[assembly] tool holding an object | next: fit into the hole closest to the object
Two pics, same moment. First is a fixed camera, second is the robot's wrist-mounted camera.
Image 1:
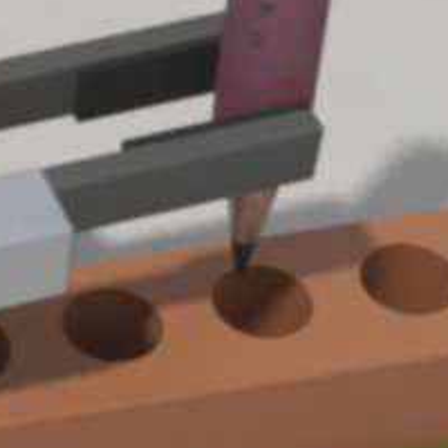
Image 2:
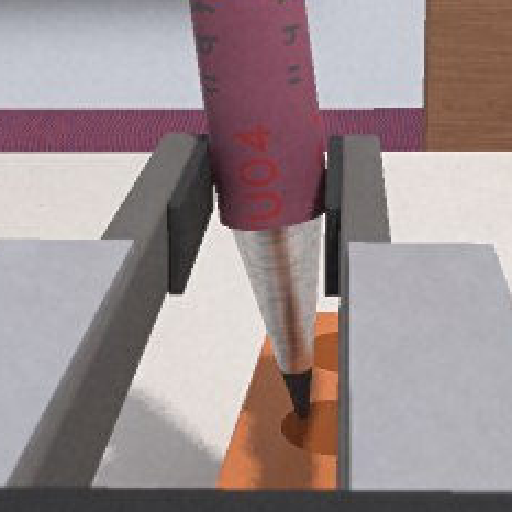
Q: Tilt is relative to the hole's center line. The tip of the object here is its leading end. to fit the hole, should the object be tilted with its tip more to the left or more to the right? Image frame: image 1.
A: left
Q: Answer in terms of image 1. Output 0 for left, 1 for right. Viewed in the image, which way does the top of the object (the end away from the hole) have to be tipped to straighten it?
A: 1
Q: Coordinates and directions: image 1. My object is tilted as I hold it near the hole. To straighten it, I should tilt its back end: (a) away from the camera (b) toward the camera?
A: b
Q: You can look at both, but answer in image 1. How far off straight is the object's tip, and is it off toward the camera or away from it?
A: 6°, toward the camera
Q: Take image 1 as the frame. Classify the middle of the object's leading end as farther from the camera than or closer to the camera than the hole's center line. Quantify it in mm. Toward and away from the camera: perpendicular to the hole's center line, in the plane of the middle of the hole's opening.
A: Farther, 3.4 mm
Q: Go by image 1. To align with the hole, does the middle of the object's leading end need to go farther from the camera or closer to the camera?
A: Closer
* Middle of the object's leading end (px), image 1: (239, 271)
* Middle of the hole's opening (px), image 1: (262, 301)
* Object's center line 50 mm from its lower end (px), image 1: (272, 41)
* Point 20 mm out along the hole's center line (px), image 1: (282, 223)
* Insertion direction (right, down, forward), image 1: [-0.01, 0.62, 0.78]
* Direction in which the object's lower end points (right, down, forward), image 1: [0.03, 0.71, 0.70]
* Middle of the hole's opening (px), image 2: (339, 426)
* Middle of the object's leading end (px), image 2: (303, 416)
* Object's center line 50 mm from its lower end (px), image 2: (261, 107)
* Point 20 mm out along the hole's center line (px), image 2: (340, 306)
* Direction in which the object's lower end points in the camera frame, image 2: [0.12, 0.99, 0.12]
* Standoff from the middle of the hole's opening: 2.8 mm
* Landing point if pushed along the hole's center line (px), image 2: (303, 433)
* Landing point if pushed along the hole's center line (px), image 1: (236, 282)
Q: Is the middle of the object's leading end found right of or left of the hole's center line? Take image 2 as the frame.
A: Left
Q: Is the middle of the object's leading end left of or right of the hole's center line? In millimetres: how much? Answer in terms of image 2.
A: Left, 5.8 mm
